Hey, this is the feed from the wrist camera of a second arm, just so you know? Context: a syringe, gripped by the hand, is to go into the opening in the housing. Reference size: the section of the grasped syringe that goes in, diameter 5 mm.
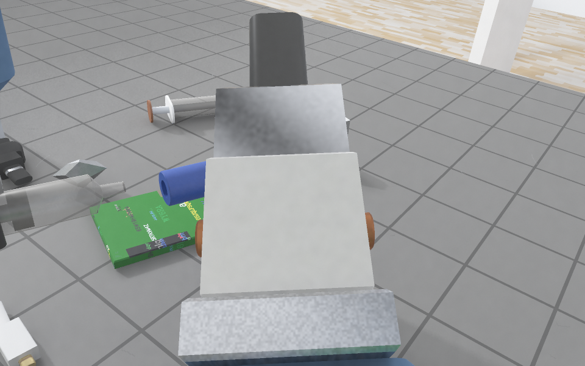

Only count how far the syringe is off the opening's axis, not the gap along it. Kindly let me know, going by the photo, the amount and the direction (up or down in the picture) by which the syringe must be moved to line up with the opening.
Down, 4.2 mm
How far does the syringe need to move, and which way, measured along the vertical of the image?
4.2 mm toward the bottom
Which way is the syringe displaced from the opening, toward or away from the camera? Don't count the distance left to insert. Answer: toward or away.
away
